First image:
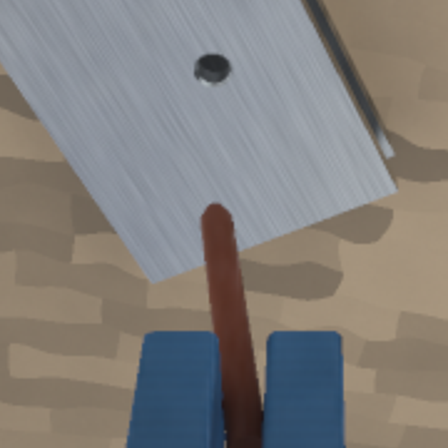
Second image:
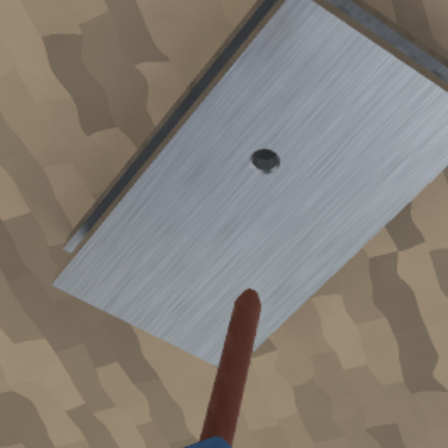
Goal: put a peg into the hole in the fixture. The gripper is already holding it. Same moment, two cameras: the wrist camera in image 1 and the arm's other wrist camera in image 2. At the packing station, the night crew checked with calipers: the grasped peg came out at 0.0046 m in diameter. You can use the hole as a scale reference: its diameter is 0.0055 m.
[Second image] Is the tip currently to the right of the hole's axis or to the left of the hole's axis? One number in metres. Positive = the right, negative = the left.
-0.0015
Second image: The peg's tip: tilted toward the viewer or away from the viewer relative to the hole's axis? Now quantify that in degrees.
5° away
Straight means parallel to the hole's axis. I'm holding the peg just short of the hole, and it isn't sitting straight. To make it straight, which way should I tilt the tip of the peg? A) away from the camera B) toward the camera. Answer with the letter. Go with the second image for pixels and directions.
B
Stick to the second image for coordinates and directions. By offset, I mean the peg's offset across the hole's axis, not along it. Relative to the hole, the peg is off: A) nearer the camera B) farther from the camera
A
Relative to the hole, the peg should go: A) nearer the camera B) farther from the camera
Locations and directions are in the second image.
B
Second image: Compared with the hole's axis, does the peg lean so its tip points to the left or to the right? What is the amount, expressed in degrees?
7° right
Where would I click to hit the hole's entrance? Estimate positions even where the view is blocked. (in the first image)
(213, 70)
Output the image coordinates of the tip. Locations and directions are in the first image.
(215, 210)
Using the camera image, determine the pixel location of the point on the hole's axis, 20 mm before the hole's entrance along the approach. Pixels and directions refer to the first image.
(205, 133)
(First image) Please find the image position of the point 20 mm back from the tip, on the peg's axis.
(226, 291)
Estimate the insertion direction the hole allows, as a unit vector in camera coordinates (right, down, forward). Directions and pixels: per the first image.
[-0.01, -0.59, 0.80]
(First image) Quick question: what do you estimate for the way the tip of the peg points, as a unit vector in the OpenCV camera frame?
[-0.15, -0.54, 0.83]
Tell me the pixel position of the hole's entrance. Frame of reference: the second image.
(264, 161)
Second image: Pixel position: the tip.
(250, 295)
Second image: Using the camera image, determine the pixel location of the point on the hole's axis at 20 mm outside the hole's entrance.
(262, 224)
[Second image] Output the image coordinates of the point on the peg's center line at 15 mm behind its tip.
(235, 358)
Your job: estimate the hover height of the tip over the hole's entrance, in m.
0.0410
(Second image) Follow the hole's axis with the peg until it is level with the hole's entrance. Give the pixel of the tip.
(258, 152)
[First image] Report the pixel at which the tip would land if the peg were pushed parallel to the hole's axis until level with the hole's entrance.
(229, 70)
